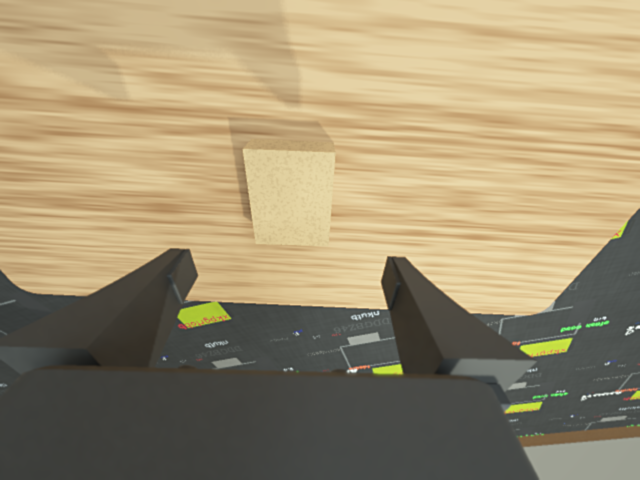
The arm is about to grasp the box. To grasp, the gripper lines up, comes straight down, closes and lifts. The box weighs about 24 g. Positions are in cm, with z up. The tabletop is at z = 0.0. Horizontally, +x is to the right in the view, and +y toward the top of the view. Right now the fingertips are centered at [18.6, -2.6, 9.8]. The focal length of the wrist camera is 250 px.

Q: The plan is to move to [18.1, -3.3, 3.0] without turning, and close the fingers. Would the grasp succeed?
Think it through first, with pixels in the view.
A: Open fingertips: [230, 204] and [353, 209]
Their height above the table: 3.0 cm
Way in: clear.
Between the pads: nothing. They close 0.7 cm short of it.
Answer: No

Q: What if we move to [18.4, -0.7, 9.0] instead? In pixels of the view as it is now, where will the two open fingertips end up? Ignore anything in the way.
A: [183, 216] and [381, 224]

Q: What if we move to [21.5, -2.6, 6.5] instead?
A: [271, 222] and [423, 228]

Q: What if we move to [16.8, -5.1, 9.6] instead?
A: [173, 298] and [338, 303]

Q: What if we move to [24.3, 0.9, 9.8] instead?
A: [324, 188] and [552, 198]

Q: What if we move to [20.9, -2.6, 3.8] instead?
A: [269, 200] and [399, 206]

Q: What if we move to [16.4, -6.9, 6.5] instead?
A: [200, 279] and [328, 283]

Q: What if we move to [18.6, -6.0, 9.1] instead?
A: [218, 303] and [371, 308]

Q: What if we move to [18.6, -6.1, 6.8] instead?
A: [231, 273] and [365, 278]
